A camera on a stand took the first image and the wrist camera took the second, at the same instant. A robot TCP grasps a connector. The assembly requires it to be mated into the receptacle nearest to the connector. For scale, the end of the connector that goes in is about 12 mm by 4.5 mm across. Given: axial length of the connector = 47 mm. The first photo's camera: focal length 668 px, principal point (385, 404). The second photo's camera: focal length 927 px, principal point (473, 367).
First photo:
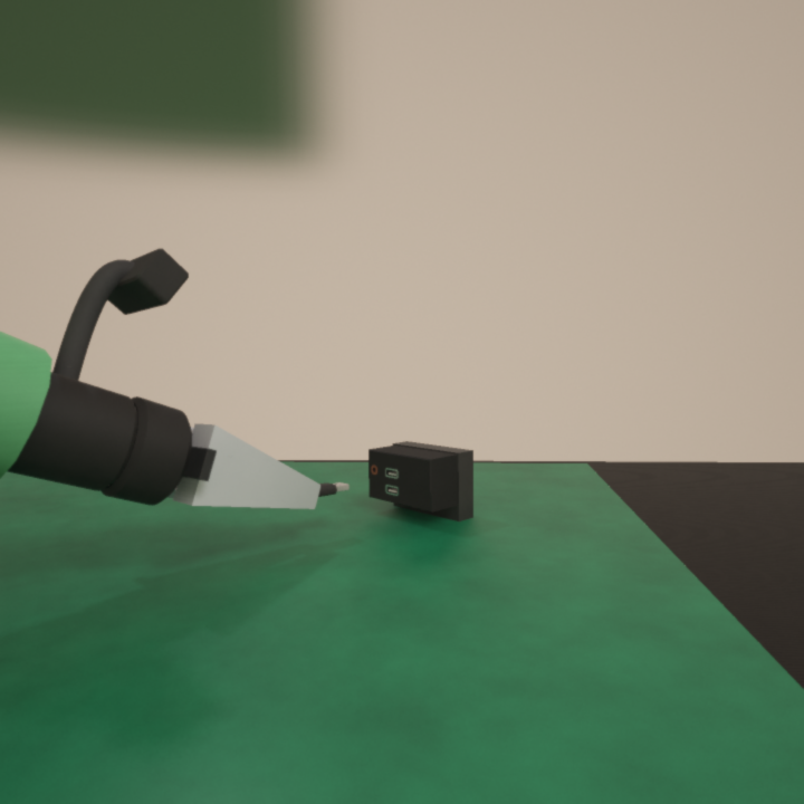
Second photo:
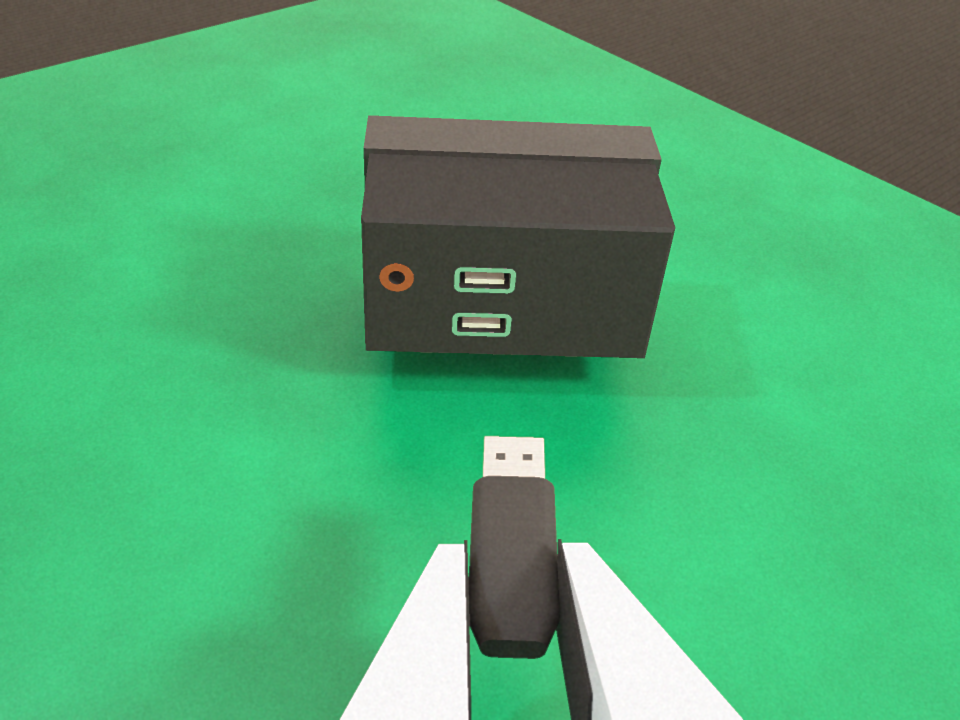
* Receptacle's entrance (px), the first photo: (391, 473)
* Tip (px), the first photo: (344, 486)
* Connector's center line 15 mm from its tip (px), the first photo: (328, 488)
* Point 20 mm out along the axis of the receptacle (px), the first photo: (373, 476)
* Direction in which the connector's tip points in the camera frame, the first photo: [0.77, -0.06, 0.63]
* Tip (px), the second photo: (513, 444)
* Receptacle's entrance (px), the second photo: (484, 280)
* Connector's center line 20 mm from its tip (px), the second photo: (513, 520)
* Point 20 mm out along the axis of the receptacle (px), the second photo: (487, 332)
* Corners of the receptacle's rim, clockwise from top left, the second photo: (459, 271), (511, 272), (509, 289), (458, 287)
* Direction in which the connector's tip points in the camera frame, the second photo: [0.03, -0.65, 0.76]
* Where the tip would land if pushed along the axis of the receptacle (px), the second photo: (502, 286)
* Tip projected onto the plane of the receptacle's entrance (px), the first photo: (395, 476)
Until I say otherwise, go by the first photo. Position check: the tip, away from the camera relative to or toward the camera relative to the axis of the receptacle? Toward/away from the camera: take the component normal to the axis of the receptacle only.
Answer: Toward
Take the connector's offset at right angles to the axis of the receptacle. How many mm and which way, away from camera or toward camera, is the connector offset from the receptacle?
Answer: 3.9 mm toward the camera.
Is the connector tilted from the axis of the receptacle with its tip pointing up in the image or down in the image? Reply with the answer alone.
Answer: Down
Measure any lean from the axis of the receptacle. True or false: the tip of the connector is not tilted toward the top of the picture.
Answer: True
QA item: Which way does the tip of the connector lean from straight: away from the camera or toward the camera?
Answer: The tip leans 2.7° toward the camera.
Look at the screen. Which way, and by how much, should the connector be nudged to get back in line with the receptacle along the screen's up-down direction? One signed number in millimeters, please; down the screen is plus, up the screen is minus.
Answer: -2.7 mm
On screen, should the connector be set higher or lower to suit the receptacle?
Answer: higher
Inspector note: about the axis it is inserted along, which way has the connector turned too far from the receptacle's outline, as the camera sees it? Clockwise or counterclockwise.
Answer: counterclockwise
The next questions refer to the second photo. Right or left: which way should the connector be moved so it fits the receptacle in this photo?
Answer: left
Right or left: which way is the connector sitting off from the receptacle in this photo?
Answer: right
